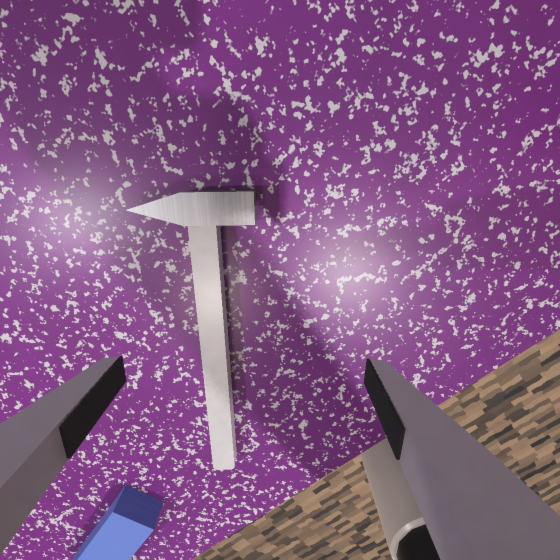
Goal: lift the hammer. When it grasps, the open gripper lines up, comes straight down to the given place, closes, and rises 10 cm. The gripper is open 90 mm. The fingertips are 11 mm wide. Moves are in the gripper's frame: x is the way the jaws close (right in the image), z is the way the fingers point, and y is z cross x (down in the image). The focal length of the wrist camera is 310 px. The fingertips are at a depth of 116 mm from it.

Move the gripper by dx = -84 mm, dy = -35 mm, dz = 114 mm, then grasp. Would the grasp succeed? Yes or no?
No

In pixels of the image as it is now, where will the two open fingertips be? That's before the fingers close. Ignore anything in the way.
[70, 224] and [203, 226]

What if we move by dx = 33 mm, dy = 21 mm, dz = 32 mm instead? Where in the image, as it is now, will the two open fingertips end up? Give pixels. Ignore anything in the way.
[227, 366] and [407, 368]
